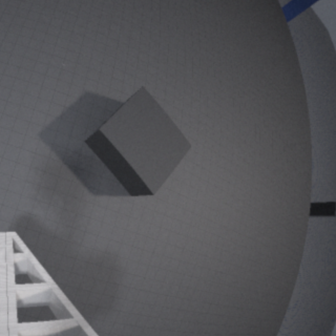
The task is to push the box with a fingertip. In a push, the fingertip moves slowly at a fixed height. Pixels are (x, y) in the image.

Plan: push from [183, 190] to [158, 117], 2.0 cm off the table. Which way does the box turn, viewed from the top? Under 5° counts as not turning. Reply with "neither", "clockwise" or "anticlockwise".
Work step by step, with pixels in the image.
In the image, it goes mostly up.
The center of mass is at [138, 143].
The push's line passes right of the center of mass.
Pushing up, right of the center of mass, turns it counterclockwise.
Answer: anticlockwise
